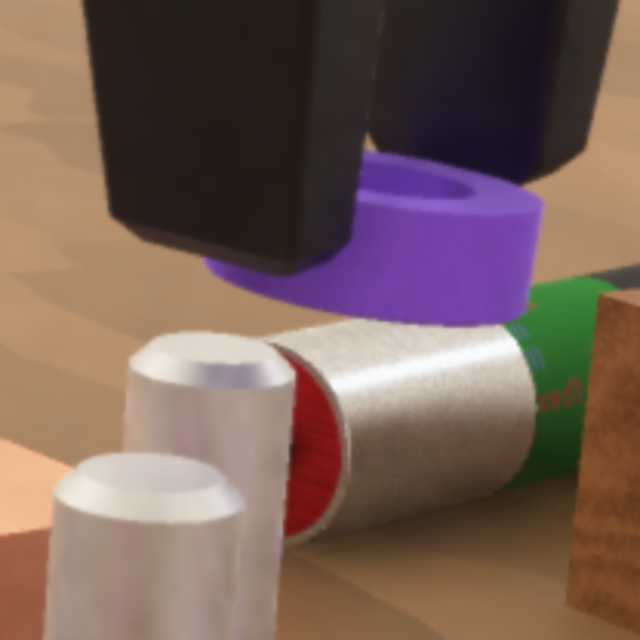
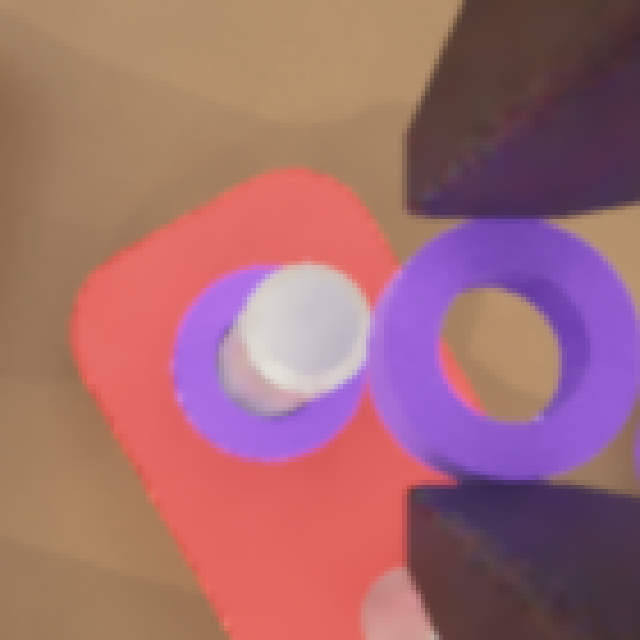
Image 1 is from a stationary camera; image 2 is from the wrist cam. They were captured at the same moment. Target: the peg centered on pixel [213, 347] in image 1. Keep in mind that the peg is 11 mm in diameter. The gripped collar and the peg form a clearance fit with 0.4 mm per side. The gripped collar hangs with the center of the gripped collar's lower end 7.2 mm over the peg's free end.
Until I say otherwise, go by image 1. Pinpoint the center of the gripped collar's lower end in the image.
[364, 287]
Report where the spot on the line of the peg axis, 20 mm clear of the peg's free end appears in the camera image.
[236, 47]
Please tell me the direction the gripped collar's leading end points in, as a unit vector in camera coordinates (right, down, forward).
[-0.15, 0.96, 0.25]
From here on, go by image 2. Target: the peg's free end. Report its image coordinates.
[310, 326]
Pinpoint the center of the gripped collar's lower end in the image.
[489, 360]
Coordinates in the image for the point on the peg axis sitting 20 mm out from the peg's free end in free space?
[343, 295]
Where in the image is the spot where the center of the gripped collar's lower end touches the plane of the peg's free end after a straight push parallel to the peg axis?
[469, 367]
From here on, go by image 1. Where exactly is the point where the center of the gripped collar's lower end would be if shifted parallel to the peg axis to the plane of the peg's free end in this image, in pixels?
[354, 399]
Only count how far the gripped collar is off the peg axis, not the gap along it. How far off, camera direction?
10.5 mm too close to the camera.
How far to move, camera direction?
10.5 mm away from the camera.
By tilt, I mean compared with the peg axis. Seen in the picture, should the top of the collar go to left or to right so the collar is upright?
left
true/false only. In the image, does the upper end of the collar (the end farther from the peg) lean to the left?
false
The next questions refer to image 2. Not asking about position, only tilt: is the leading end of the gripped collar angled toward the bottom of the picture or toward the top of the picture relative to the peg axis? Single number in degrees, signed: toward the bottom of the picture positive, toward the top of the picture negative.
3.6
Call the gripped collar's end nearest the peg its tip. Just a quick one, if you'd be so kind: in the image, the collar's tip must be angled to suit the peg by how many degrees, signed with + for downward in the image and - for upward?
-3.6°
